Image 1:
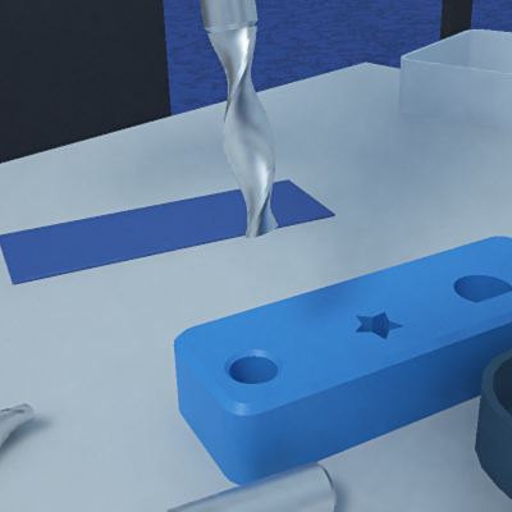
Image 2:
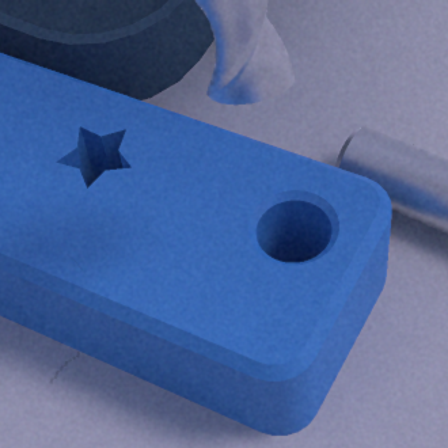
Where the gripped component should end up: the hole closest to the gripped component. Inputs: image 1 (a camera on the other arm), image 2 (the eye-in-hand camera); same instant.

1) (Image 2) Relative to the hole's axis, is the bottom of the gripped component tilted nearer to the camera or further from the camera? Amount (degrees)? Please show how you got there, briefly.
If it were straight, the gripped component would be seen about 40° from end-on
It's seen about 29° from end-on
Its back end leans 40 - 29 = 11° nearer to the camera, so its bottom points further from the camera
=> Further, 11°
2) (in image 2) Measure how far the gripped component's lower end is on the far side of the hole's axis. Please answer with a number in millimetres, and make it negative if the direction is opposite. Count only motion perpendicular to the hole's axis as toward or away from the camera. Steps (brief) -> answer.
Image 2: bottom at [250, 86], hole at [293, 227]
Image 1: bottom at [262, 230], hole at [253, 366]
Let g be the gap along the axis, d the offset away from image 2's camera, and s the offset to the right in image 2
s ≈ -4.9 mm
In image 2 it looks 19.6 mm out along the axis: 0.55 g + 0.84 d + 0.02 s = 19.6
In image 1 it looks 31.0 mm out along the axis: 0.82 g - 0.32 d - 0.48 s = 31.0
Solving: g = 35.1 mm, d = 0.5 mm
=> +0.5
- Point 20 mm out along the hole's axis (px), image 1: [251, 295]
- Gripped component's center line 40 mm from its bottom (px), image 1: [236, 59]
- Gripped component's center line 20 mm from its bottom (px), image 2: [228, 8]
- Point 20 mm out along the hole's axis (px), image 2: [290, 152]
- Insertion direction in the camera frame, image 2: [0.19, 0.47, 0.86]
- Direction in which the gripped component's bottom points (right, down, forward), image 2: [0.28, 0.28, 0.92]
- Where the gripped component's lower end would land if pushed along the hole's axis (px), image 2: [263, 227]
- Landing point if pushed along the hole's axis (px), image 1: [265, 357]
